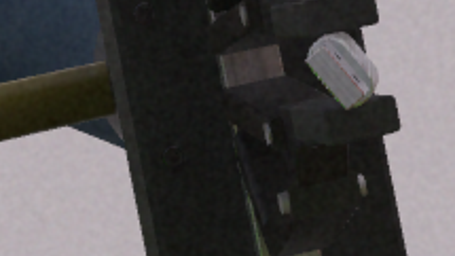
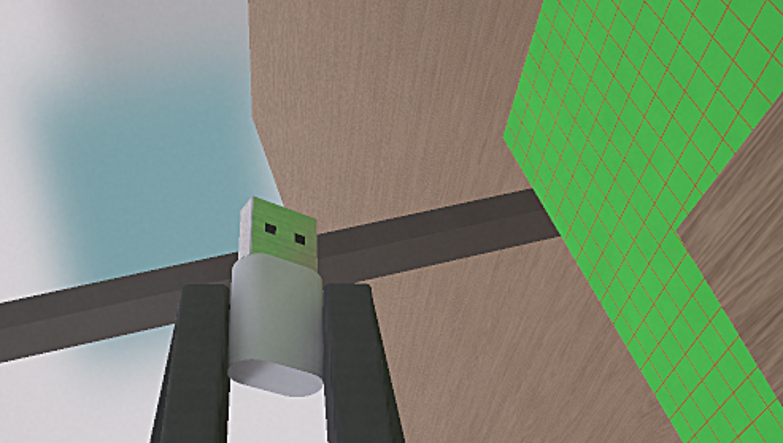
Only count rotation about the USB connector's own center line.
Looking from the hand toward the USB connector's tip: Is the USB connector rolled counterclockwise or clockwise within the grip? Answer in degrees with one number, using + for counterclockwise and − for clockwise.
-29

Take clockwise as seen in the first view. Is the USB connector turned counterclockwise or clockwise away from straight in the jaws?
Counterclockwise

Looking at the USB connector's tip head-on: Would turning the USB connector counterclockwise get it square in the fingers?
No
